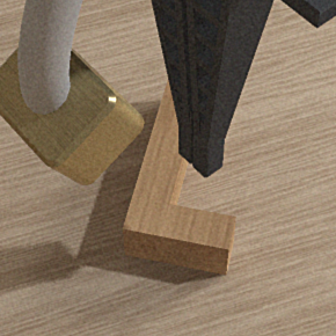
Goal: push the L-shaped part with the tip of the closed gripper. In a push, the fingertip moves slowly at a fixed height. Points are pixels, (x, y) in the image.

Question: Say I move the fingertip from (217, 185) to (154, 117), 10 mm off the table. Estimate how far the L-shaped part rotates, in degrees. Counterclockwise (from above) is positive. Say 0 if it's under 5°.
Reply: 25
